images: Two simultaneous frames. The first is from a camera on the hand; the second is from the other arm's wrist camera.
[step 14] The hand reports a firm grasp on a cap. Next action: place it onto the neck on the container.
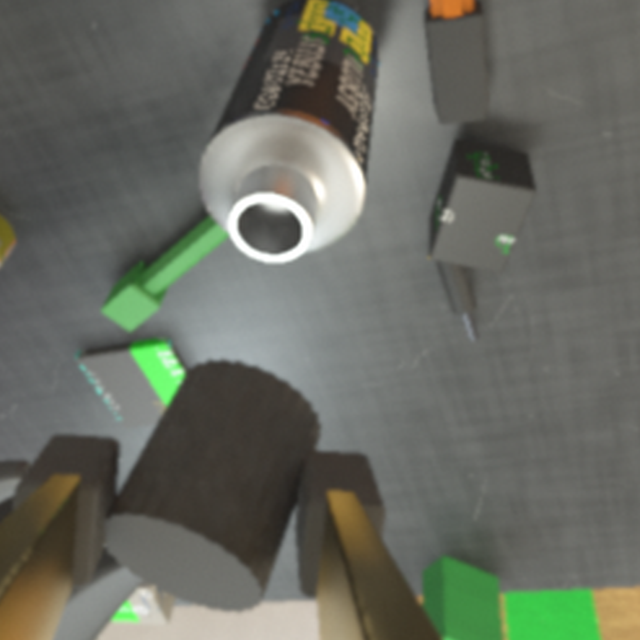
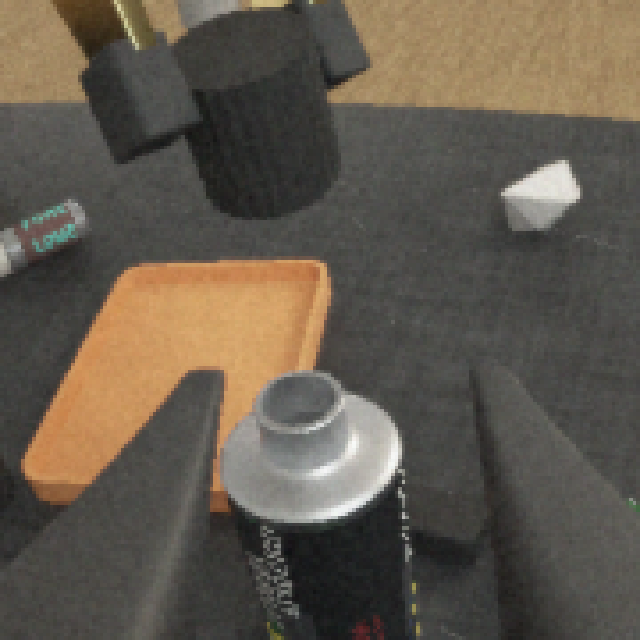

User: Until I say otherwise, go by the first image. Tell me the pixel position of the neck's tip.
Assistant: [269, 229]
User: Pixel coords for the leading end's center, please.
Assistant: [250, 409]
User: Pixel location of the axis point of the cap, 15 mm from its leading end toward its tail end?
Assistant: [212, 492]
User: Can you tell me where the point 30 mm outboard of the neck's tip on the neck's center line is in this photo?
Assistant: [242, 327]
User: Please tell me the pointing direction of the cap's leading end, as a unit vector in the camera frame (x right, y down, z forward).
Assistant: [0.31, -0.61, 0.73]
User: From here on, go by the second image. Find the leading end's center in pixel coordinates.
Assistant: [273, 172]
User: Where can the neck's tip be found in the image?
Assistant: [298, 399]
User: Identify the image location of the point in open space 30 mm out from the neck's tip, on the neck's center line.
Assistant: [274, 277]
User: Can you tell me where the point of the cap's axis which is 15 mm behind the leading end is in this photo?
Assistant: [252, 103]
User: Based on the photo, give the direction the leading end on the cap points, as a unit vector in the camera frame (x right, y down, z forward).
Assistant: [0.20, 0.64, 0.74]
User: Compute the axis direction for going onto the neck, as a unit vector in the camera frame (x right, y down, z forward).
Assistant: [0.14, 0.78, 0.61]
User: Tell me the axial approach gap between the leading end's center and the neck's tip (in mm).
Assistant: 48.8 mm
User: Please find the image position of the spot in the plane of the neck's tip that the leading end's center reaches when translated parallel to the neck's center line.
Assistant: [311, 383]
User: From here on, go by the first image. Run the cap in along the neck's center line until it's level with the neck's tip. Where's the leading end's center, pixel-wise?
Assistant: [292, 228]
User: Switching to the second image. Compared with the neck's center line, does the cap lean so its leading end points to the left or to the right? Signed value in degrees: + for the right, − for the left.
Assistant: +5
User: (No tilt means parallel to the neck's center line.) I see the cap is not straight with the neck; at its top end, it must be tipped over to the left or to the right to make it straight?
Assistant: It must be tipped to the right.
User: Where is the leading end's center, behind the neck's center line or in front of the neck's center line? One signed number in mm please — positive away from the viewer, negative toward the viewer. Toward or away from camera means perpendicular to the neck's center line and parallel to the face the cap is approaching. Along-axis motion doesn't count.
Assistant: +4.0
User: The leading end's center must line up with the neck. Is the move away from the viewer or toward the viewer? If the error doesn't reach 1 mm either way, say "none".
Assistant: toward
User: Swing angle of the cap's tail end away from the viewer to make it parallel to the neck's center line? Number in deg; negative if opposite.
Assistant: +10
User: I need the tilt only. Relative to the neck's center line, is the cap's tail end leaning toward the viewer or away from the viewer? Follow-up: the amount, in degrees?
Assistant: toward, 10°
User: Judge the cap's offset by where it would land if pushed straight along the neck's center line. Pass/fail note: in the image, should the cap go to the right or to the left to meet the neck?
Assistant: To the left
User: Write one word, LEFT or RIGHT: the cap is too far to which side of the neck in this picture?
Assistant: RIGHT
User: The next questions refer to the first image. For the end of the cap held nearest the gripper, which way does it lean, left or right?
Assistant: left
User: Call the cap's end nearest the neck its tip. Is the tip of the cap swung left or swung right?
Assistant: It's swung right.
